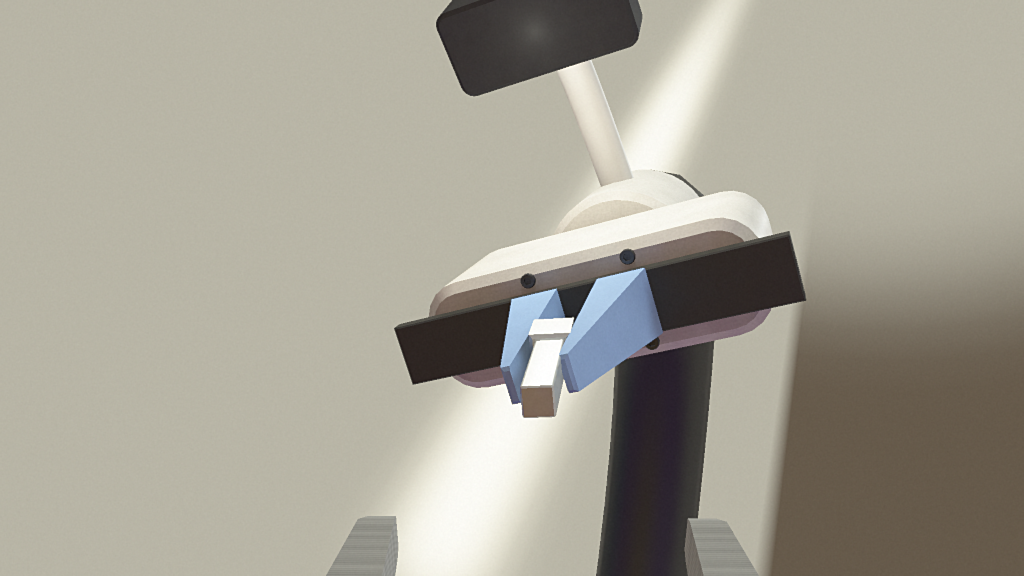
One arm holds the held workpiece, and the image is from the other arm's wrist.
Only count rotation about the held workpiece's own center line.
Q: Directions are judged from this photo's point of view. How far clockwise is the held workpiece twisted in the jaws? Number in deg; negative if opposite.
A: 12
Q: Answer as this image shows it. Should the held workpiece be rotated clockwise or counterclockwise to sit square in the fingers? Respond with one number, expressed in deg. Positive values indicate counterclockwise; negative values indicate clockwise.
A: 12
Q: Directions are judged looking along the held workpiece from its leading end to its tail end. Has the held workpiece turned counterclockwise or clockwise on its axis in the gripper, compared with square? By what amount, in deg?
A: Clockwise, 12 deg
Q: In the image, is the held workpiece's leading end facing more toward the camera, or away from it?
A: Toward
